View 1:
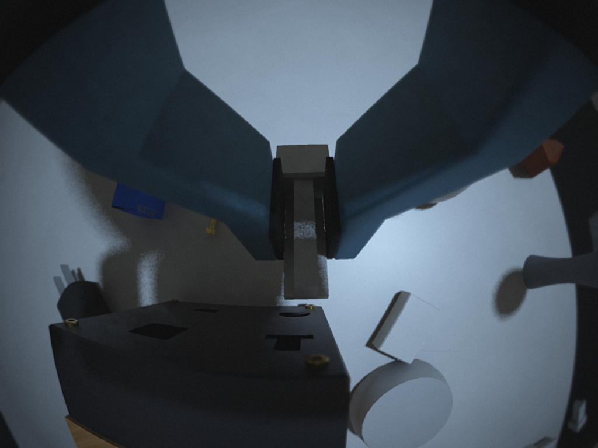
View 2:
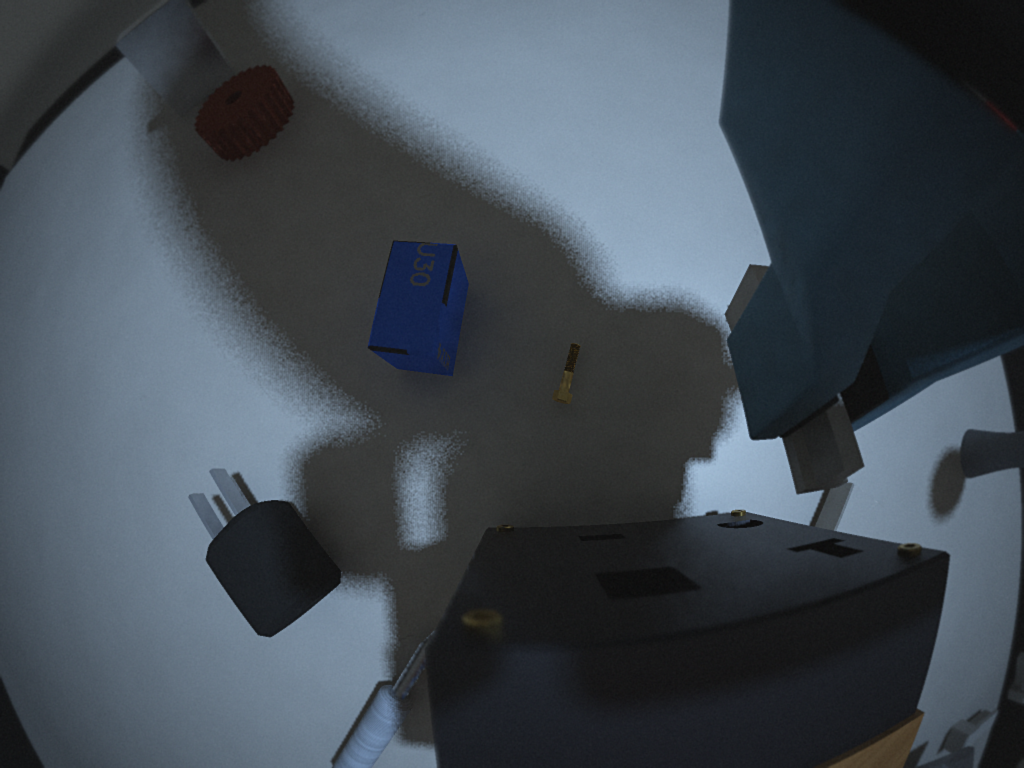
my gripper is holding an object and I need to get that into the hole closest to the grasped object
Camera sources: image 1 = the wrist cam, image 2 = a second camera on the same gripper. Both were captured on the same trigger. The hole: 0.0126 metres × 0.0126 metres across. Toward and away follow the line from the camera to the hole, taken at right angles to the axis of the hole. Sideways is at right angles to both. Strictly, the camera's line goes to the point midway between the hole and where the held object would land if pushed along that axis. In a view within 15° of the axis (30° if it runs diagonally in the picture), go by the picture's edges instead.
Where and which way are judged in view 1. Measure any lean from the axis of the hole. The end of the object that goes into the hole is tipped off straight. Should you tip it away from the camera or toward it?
away
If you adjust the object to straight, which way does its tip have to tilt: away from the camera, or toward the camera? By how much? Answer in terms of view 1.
Away from the camera, 22 degrees
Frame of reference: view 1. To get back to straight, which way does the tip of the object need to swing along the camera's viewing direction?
Away from the camera
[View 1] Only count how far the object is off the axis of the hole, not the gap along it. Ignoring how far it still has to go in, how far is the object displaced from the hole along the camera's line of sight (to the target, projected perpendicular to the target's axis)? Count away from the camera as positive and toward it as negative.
+3.9 mm
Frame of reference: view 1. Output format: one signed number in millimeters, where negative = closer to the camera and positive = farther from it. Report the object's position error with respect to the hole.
3.9
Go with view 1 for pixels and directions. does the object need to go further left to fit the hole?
yes
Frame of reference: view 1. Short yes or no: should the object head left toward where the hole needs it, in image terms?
Yes
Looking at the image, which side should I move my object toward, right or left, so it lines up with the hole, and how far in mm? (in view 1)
Left, 4.7 mm
